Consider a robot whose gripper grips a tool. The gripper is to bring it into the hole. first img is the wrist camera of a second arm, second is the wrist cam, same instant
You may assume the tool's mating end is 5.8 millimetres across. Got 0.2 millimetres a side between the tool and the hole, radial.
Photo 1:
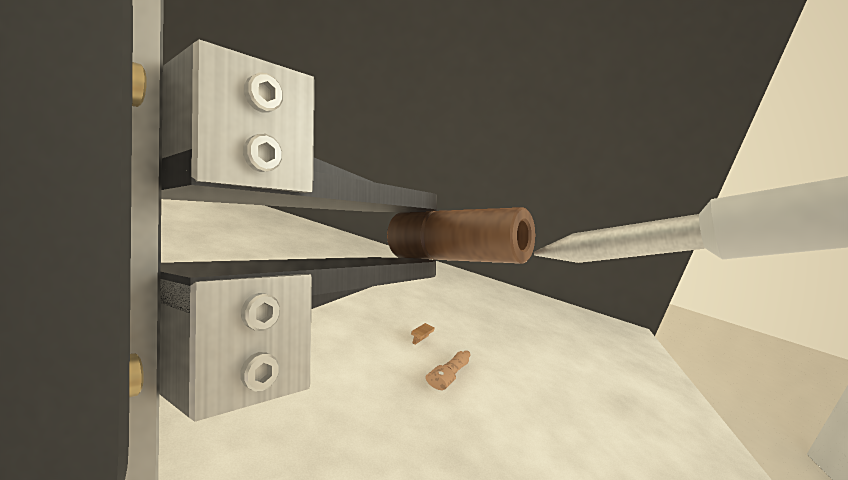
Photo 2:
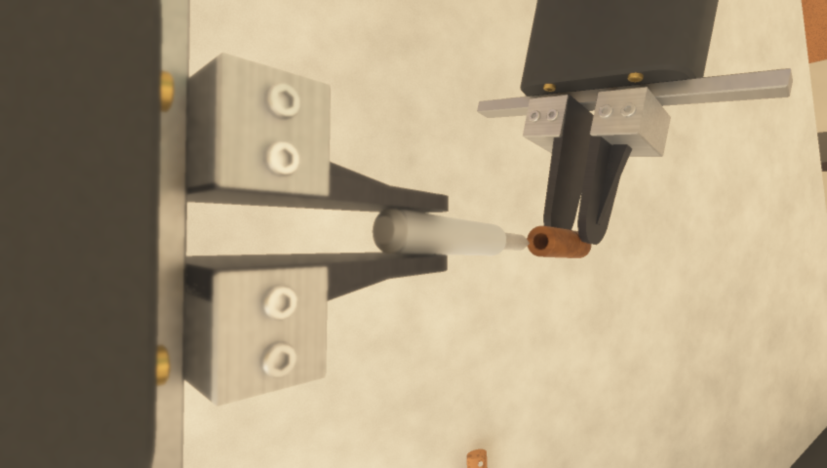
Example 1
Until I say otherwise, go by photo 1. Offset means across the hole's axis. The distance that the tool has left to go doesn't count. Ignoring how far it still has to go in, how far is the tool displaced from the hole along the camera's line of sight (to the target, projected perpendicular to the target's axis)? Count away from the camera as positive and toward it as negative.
+1 mm
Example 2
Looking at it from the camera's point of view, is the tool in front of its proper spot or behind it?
behind
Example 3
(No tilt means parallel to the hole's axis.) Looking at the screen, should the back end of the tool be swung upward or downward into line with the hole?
downward
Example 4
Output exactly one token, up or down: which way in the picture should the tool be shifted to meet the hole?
up
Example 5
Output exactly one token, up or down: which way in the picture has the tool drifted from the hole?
down
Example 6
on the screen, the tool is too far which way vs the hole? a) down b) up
a
